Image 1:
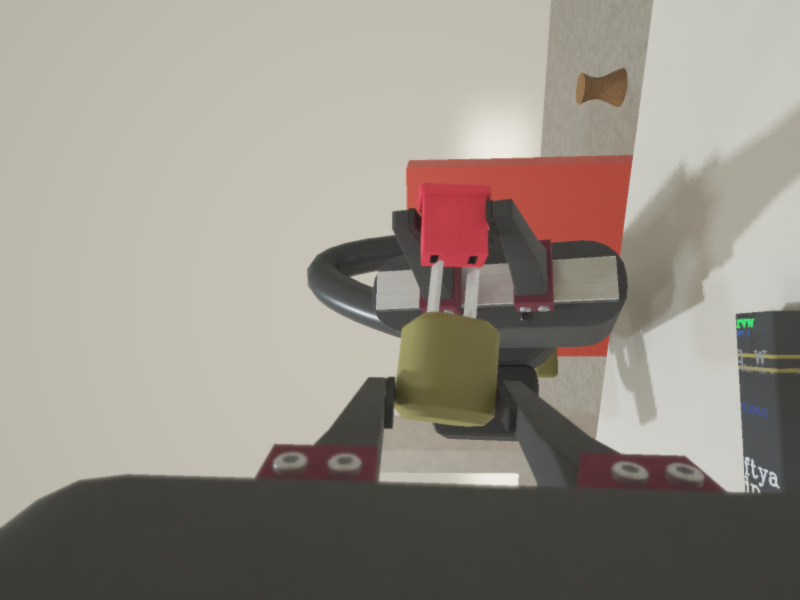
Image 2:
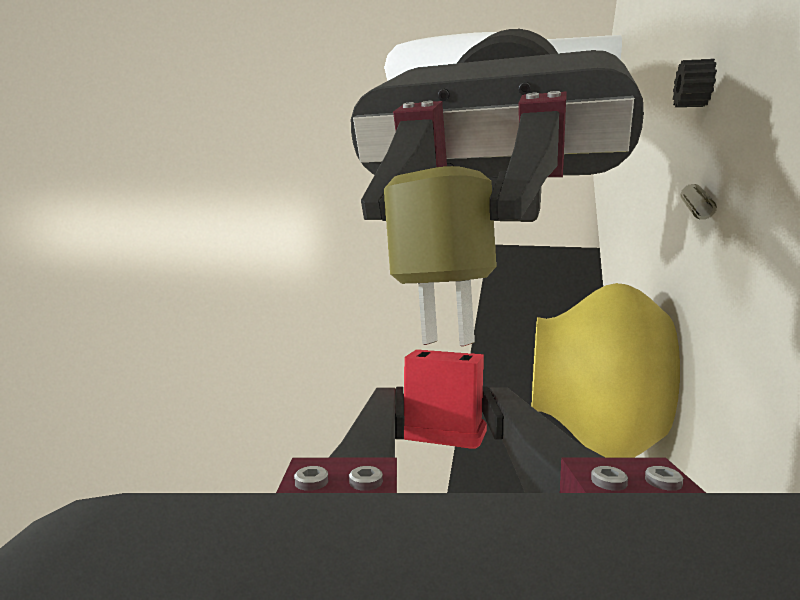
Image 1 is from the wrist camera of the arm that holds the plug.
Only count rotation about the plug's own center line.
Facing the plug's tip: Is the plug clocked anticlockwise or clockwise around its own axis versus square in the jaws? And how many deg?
anticlockwise, 18°
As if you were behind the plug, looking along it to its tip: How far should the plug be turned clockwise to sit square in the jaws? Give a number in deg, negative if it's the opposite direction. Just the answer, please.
-18
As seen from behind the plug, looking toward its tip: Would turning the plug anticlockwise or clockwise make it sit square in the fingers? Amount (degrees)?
anticlockwise, 18°
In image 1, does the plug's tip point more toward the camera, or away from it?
away
